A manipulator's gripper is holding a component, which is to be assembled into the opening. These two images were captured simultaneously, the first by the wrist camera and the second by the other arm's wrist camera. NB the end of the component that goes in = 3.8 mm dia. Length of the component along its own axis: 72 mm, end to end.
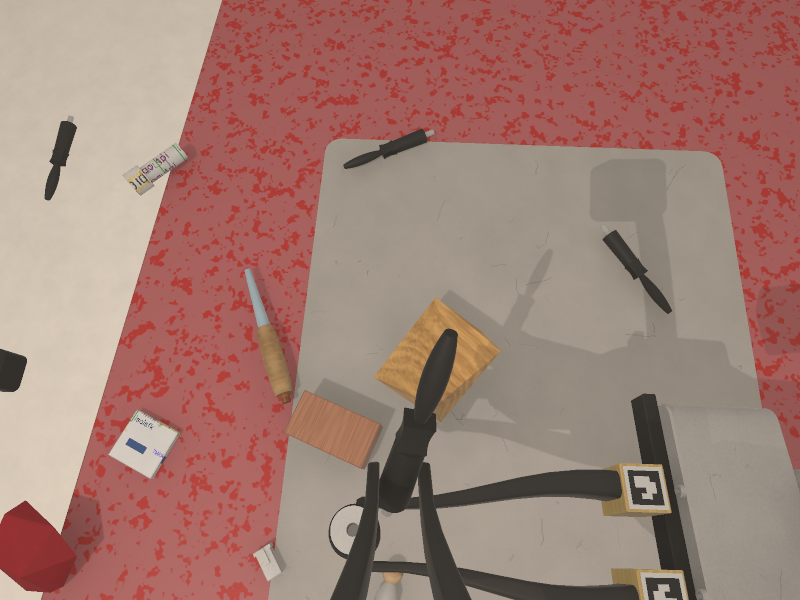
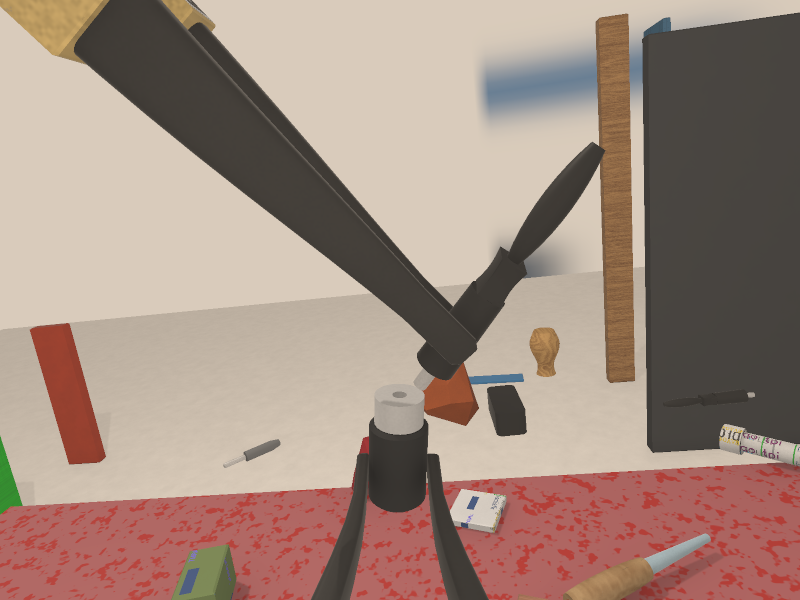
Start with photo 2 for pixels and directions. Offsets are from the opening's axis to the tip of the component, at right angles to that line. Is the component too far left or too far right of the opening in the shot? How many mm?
Right, 5 mm
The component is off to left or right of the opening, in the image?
Right
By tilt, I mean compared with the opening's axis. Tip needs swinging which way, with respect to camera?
Toward the camera.
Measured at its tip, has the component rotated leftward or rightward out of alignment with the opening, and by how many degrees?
Leftward, 29°
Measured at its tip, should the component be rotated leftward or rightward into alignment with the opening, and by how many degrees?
Rightward, 29°
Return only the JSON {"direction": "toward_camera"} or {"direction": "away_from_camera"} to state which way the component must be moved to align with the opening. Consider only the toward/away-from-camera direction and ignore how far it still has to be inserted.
{"direction": "away_from_camera"}
